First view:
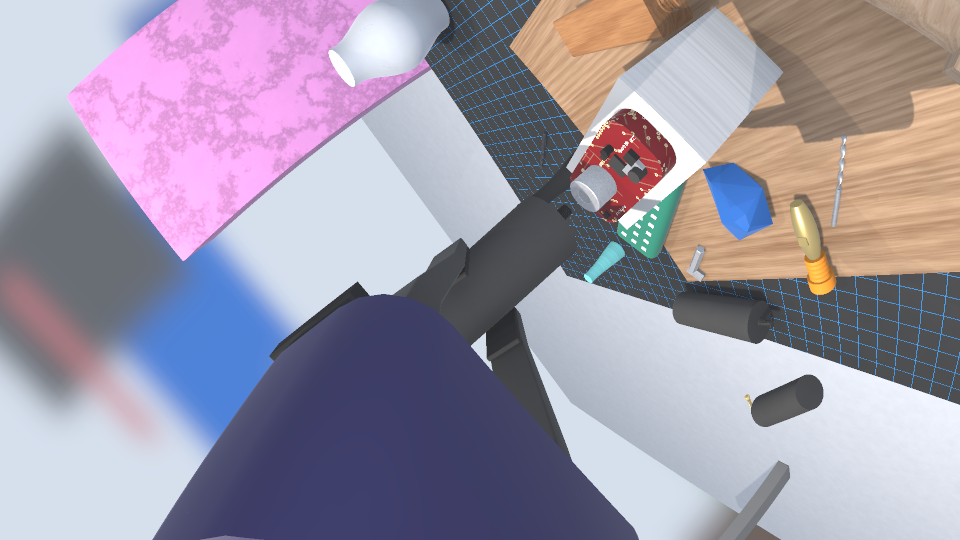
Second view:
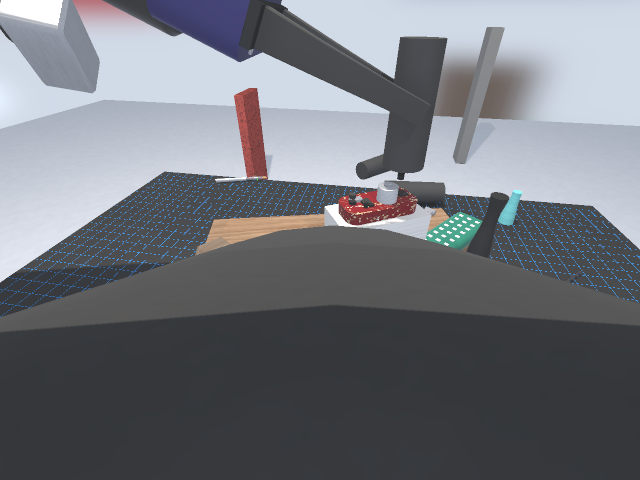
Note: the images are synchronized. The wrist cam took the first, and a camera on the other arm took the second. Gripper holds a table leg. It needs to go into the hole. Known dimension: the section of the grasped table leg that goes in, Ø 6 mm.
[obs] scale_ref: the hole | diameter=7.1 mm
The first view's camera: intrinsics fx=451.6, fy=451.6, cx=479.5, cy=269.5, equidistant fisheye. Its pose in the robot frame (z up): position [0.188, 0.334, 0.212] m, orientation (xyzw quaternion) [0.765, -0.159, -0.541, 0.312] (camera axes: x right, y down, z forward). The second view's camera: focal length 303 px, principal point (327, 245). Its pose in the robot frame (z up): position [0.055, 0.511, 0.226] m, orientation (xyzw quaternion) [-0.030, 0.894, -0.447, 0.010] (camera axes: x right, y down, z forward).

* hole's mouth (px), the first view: (584, 197)
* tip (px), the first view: (567, 209)
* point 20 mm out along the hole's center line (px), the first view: (554, 224)
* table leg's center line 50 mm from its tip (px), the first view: (490, 279)
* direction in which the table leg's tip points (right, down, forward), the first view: [0.73, -0.65, 0.22]
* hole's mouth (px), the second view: (388, 185)
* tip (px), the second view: (400, 178)
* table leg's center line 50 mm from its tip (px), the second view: (410, 116)
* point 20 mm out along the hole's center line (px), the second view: (391, 163)
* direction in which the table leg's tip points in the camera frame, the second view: [-0.01, 0.80, 0.60]
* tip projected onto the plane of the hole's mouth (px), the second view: (399, 184)
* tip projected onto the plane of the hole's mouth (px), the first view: (575, 202)
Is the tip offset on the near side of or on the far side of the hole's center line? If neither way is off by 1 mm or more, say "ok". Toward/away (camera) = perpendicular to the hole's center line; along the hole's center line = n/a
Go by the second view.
far side
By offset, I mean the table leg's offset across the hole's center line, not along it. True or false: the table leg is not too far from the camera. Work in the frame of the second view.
False
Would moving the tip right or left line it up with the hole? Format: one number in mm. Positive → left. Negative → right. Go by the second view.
9.0
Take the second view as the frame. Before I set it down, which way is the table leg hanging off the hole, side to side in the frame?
Right
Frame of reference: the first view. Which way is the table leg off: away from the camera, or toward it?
away
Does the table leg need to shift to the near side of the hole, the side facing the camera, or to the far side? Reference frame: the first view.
near
